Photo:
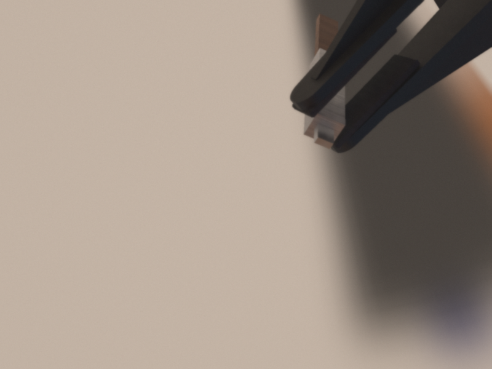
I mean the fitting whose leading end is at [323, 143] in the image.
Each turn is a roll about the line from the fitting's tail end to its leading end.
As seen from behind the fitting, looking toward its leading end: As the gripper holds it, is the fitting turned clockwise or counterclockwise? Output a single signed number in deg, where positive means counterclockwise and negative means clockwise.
-29
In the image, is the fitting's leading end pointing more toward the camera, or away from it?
Toward
